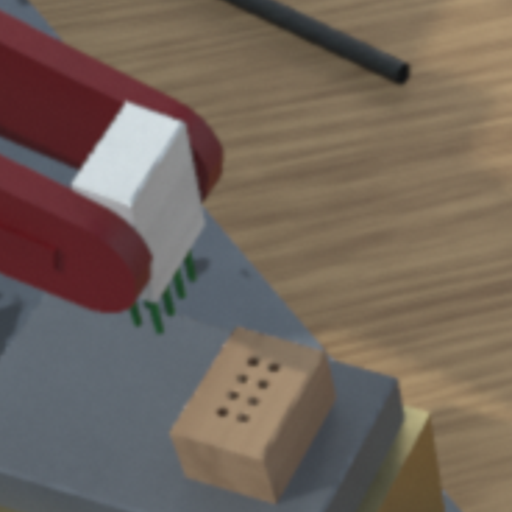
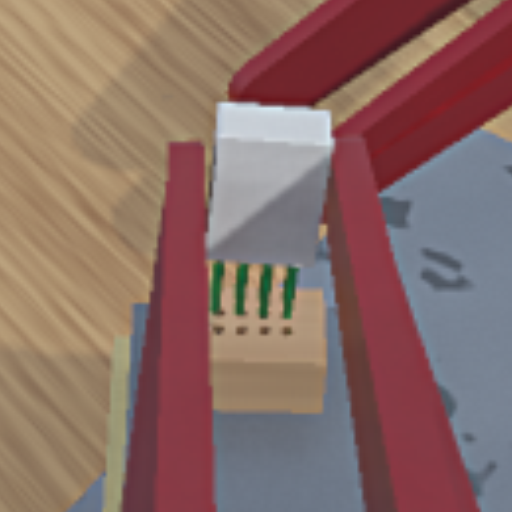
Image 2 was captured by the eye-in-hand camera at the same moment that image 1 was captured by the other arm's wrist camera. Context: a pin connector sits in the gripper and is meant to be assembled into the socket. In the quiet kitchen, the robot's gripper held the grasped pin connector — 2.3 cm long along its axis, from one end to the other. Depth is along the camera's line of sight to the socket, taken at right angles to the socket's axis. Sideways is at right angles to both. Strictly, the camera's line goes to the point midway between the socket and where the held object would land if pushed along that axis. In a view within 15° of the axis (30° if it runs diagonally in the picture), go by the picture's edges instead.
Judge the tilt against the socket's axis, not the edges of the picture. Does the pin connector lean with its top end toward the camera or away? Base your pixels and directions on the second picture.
away
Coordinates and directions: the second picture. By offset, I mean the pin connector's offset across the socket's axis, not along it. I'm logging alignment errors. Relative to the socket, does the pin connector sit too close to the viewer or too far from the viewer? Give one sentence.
It sits too close to the viewer.
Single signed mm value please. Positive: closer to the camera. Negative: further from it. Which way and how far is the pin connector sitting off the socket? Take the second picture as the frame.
8.0
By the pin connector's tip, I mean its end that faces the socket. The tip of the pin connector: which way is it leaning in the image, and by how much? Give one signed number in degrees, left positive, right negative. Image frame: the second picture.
3°
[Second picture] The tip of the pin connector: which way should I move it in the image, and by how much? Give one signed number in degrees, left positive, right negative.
-3°
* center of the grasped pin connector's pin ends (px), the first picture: (165, 300)
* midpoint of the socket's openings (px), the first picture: (248, 389)
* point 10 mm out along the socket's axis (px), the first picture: (230, 329)
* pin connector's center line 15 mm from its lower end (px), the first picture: (142, 208)
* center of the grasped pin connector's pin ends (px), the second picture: (250, 305)
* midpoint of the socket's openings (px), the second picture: (252, 321)
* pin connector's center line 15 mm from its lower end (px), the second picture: (266, 190)
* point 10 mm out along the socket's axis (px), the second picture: (256, 257)
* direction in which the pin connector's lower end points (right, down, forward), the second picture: [-0.10, 0.83, 0.55]
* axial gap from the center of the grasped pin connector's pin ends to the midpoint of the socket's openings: 1.08 cm
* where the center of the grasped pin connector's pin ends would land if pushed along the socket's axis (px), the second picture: (245, 374)
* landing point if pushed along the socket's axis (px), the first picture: (187, 365)
